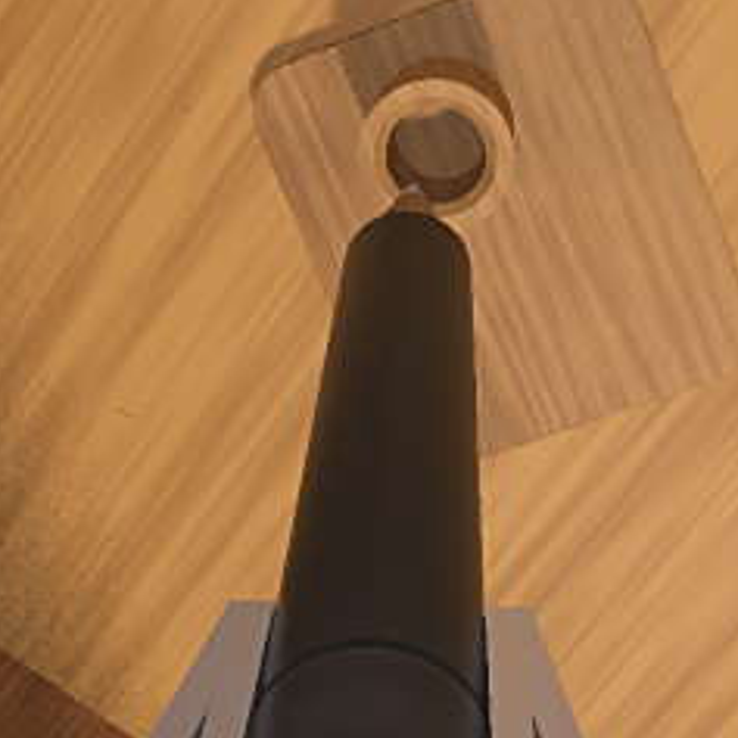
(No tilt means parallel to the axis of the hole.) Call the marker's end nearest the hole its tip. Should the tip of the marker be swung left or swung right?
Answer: It should be swung right.
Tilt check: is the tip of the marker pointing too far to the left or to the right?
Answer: left
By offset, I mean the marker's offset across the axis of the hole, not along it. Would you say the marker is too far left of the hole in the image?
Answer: Yes
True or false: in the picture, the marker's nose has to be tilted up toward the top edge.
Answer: False
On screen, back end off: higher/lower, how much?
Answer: Lower, 7°
